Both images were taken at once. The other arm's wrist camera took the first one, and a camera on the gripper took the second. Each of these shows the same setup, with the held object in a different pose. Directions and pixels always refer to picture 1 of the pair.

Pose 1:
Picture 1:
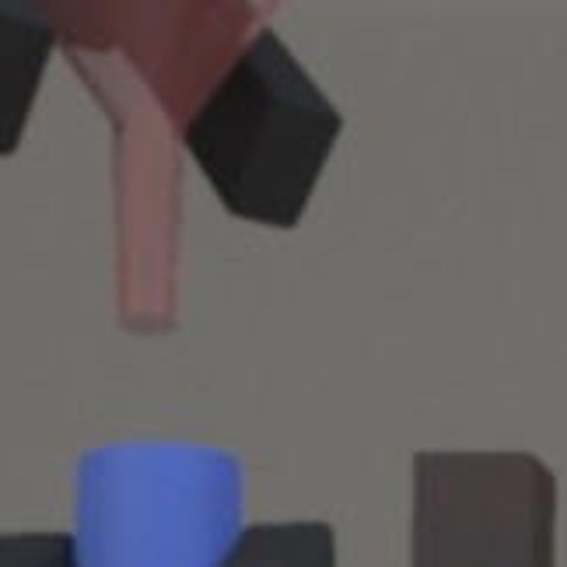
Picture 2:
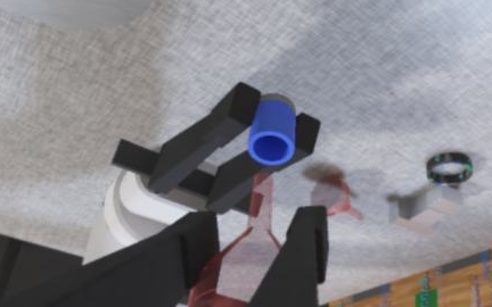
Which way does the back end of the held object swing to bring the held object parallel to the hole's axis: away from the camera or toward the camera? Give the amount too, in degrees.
0 degrees
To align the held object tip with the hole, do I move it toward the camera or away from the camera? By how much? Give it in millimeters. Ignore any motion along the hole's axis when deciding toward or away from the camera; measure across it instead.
away, 0.4 mm
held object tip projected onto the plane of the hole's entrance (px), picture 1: x=146, y=465
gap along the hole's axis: 17.0 mm

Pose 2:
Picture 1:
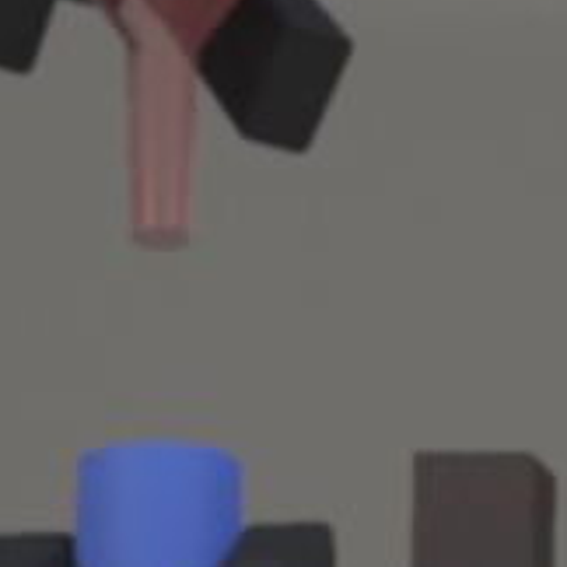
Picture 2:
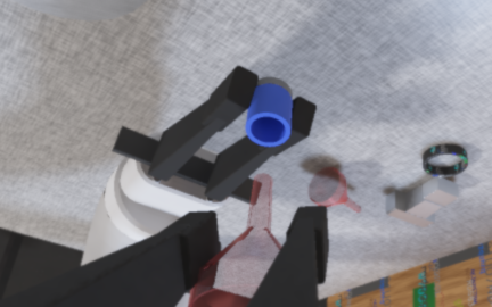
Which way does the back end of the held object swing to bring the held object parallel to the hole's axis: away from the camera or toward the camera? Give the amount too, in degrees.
0 degrees
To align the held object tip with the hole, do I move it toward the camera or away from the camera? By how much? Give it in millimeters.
0.0 mm
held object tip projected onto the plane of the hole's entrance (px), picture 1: x=159, y=466
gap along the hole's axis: 28.1 mm

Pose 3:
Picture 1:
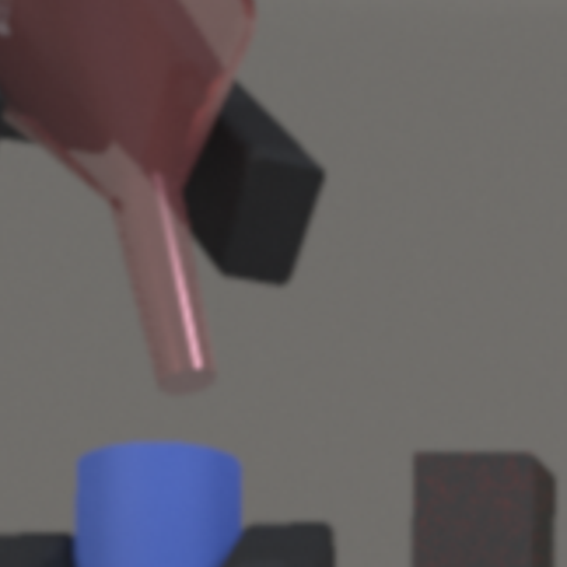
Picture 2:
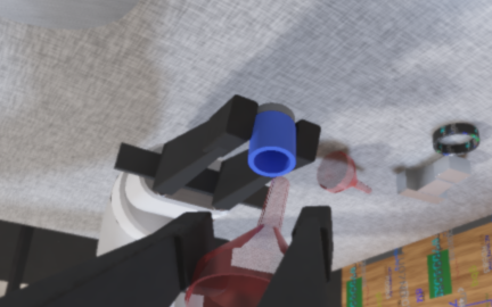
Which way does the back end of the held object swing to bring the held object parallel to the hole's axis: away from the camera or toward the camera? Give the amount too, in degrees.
toward, 6 degrees
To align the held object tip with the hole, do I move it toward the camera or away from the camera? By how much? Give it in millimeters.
toward, 1.5 mm
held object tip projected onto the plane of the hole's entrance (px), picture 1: x=187, y=470
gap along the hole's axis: 10.8 mm

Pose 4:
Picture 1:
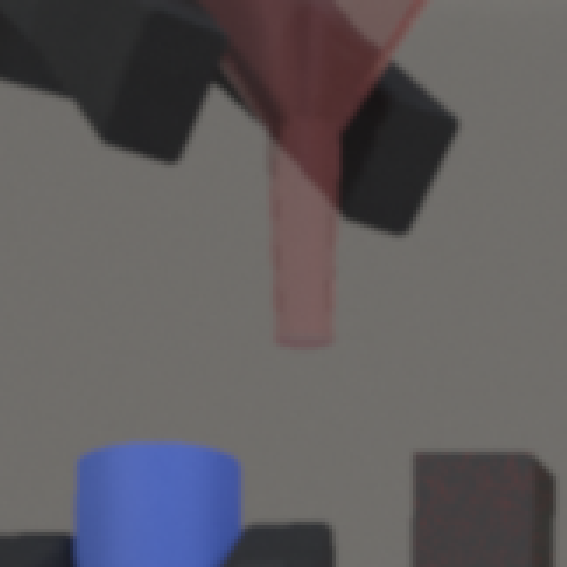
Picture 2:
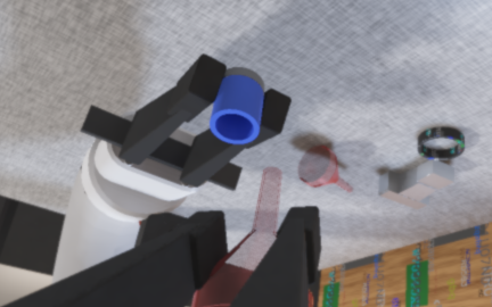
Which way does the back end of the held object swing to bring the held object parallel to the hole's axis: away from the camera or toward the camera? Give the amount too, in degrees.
away, 7 degrees
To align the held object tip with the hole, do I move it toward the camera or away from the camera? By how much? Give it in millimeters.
toward, 0.2 mm
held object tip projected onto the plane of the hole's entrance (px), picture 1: x=306, y=466
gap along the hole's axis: 15.5 mm

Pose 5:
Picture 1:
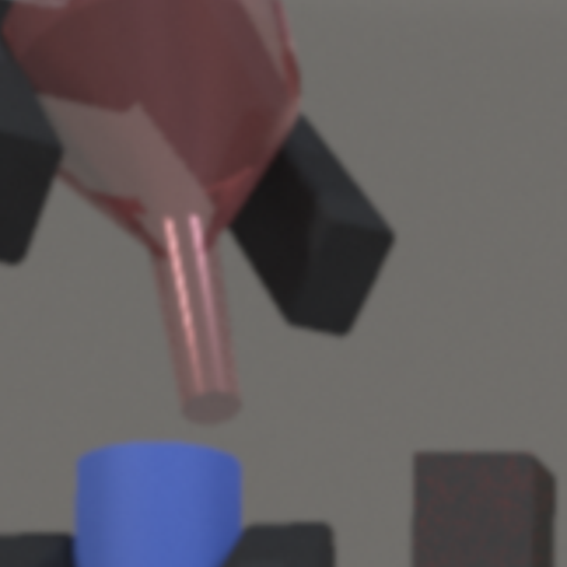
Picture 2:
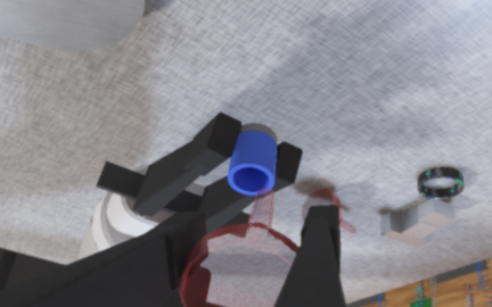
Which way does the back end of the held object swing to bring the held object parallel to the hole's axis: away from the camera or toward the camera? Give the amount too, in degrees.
toward, 16 degrees
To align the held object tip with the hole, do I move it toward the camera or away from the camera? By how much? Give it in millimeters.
toward, 2.5 mm
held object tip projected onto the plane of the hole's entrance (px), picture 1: x=212, y=473
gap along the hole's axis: 7.9 mm

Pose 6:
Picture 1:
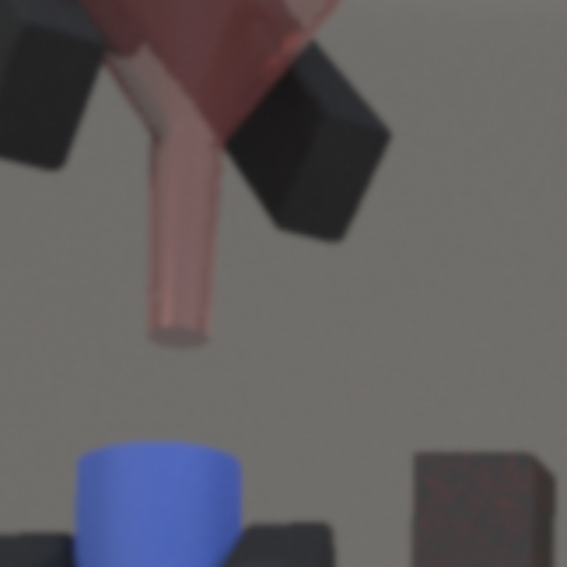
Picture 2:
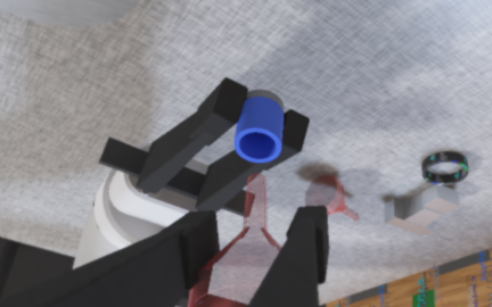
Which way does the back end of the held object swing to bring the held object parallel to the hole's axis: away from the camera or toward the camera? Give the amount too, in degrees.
toward, 1 degree
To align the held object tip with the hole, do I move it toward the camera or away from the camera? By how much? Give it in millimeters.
away, 3.5 mm
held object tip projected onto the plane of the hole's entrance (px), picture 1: x=177, y=457
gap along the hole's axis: 14.4 mm
